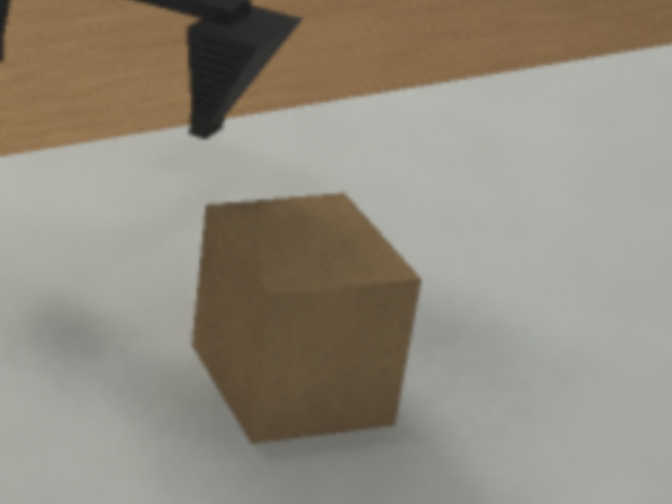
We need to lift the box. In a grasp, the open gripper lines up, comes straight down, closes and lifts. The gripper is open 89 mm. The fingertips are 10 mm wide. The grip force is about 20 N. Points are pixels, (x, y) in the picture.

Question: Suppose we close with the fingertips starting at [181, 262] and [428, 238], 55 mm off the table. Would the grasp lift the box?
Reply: Yes
